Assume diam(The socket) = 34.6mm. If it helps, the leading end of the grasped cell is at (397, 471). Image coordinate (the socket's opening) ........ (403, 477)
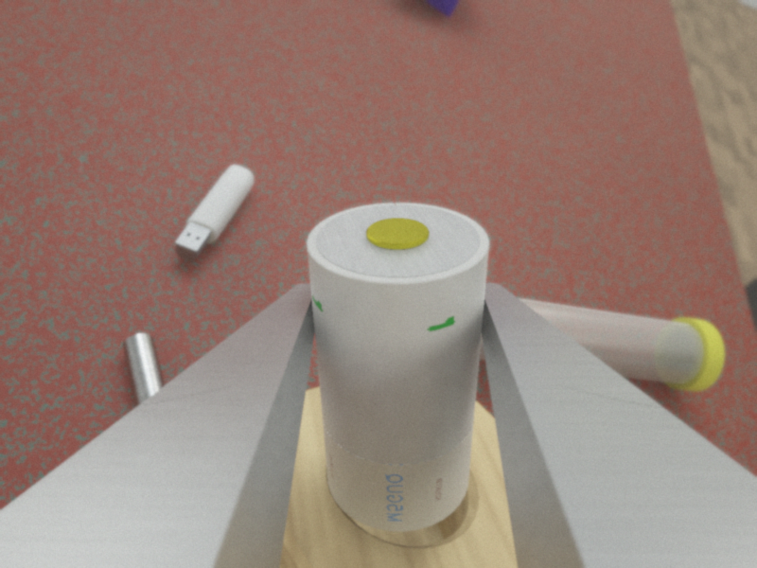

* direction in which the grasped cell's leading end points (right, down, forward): [0.02, 0.86, 0.50]
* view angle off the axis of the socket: 43.8 degrees
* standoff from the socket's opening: 6.2 mm
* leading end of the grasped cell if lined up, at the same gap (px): (409, 460)
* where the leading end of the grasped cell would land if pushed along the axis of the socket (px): (391, 489)

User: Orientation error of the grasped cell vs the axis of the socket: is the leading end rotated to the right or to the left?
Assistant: right

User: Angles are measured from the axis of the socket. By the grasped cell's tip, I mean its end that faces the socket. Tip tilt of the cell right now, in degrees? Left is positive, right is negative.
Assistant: -12.9°

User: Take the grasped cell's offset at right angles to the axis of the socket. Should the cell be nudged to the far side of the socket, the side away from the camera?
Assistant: Yes

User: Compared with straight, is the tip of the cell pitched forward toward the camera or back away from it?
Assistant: The tip is pitched back away from the camera.

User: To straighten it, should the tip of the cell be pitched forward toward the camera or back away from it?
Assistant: The tip should be pitched forward toward the camera.
